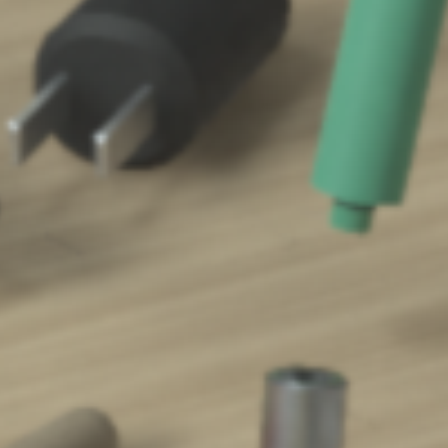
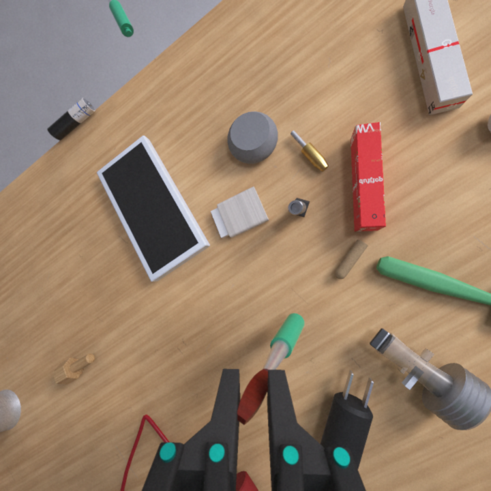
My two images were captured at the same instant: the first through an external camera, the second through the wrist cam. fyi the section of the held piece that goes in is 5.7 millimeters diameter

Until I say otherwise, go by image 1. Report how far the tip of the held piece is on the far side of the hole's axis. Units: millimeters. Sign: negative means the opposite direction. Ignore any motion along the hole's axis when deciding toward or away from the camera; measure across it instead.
+77
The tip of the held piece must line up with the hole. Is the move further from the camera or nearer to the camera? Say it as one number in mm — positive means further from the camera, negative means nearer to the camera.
-77
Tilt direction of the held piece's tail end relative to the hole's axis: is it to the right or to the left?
right
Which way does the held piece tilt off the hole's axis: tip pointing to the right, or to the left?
left
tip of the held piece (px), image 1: (349, 227)
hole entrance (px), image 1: (307, 375)
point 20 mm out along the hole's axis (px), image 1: (321, 209)
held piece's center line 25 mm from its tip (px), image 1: (389, 44)
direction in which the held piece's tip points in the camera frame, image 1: [-0.23, 0.96, 0.14]
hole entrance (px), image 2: (295, 207)
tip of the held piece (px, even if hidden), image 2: (297, 318)
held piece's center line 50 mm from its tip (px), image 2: (274, 358)
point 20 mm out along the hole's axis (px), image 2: (291, 207)
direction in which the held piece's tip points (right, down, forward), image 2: [0.42, -0.14, 0.89]
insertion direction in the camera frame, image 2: [0.30, -0.15, 0.94]
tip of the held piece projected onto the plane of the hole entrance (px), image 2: (297, 318)
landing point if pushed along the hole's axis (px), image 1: (348, 231)
